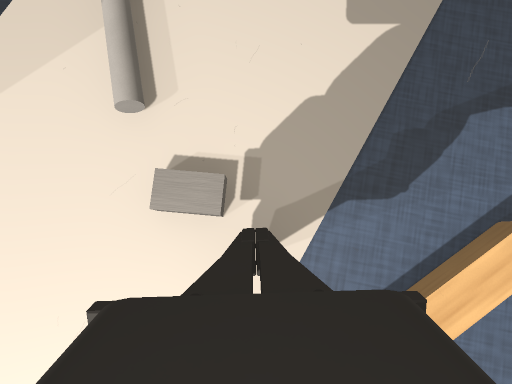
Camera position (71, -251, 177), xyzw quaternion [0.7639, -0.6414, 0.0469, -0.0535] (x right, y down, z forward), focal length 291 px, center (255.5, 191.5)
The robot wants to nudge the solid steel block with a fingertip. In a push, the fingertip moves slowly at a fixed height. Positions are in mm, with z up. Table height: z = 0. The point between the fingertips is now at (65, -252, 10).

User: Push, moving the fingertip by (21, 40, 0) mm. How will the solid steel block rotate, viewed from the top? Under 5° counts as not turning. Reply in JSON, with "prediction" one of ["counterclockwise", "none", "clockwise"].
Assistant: {"prediction": "none"}
